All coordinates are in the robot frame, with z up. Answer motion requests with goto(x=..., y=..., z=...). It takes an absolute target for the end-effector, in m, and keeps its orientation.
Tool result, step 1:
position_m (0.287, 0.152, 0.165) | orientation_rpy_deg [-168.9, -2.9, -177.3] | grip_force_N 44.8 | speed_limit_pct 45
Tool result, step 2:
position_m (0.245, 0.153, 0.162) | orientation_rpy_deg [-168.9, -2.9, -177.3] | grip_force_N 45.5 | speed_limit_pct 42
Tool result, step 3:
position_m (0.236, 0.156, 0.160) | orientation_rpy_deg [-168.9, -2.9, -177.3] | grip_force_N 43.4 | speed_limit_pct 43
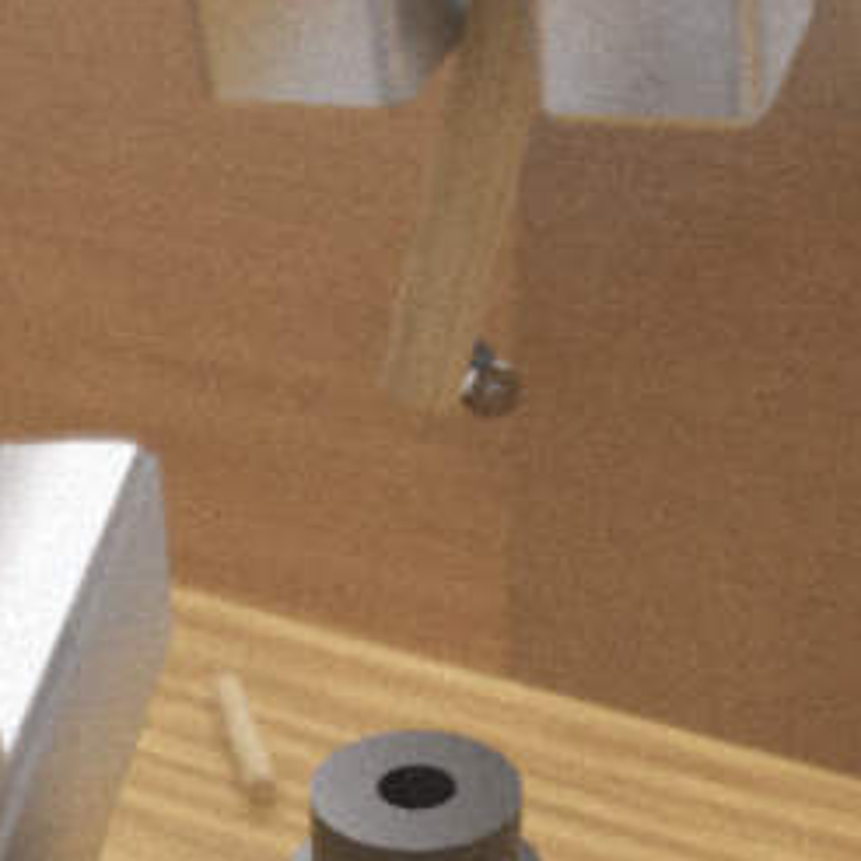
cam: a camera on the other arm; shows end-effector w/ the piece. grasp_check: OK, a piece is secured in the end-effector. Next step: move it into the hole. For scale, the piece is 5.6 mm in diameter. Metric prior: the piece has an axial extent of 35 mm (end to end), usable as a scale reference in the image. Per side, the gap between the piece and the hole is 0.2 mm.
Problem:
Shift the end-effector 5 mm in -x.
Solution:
goto(x=0.231, y=0.156, z=0.160)

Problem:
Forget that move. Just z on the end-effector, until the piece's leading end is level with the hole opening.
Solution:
goto(x=0.236, y=0.156, z=0.129)
